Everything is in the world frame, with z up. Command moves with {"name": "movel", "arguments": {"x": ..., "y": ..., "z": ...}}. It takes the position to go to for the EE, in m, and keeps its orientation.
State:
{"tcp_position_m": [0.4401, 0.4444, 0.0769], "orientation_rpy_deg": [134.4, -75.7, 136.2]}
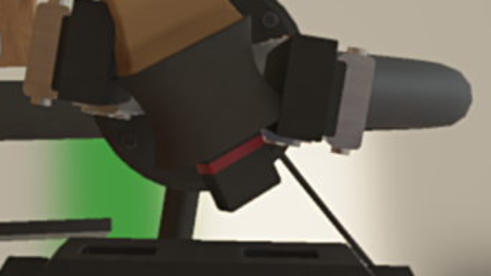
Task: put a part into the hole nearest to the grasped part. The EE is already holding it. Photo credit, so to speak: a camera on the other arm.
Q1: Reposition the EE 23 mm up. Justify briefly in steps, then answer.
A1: Now at [0.4401, 0.4444, 0.0769]
Move by [0.0000, 0.0000, 0.0230]
x: 0.4401 + 0.0000 = 0.4401
y: 0.4444 + 0.0000 = 0.4444
z: 0.0769 + 0.0230 = 0.0999
Answer: {"name": "movel", "arguments": {"x": 0.4401, "y": 0.4444, "z": 0.0999}}
